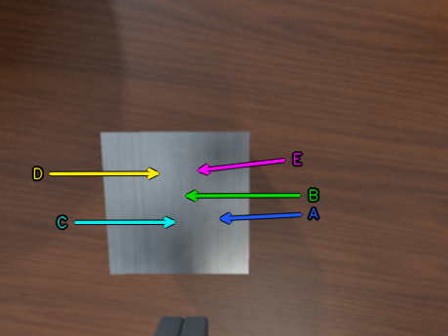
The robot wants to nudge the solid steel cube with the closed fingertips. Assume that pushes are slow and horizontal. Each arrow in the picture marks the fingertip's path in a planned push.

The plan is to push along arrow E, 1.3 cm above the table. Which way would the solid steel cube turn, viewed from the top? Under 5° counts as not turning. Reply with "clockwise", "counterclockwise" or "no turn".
counterclockwise
